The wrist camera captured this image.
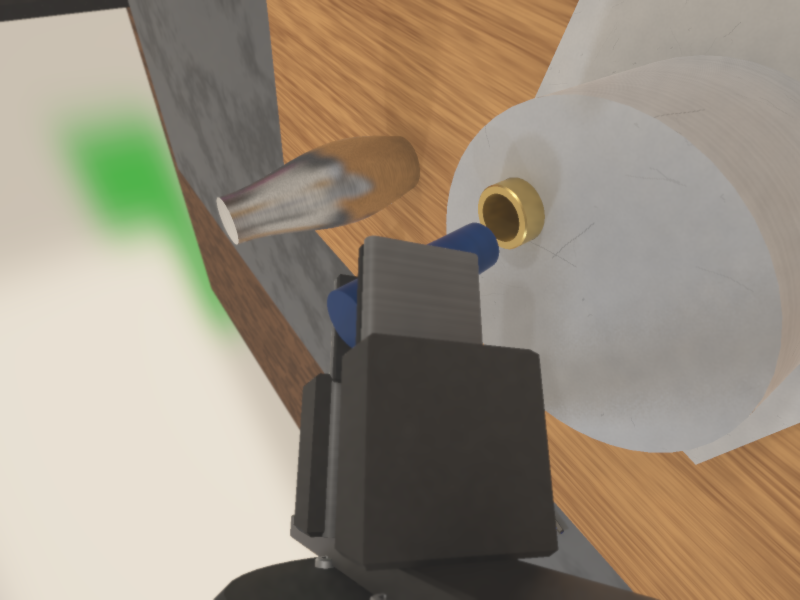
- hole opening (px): (500,218)
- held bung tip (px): (479,245)
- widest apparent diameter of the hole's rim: 50 px
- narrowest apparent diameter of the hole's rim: 34 px
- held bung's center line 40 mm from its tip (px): (353,318)
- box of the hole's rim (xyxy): [482, 193, 519, 241]
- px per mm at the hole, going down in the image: 3.9
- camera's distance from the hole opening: 12.9 cm
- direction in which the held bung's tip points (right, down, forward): [0.71, -0.42, 0.56]
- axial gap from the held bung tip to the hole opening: 12.0 mm
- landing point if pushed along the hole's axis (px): (513,229)
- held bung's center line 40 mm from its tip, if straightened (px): (337,311)
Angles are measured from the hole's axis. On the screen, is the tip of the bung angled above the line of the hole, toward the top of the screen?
Yes
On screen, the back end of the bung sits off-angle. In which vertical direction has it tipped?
Down
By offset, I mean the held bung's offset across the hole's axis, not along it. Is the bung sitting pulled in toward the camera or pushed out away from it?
Pulled in toward the camera, 2.9 mm.
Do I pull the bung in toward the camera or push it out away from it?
Push it out away from the camera, 2.9 mm.
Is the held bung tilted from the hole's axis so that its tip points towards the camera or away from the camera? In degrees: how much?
away, 8°
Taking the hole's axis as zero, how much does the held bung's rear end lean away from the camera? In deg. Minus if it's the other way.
-8
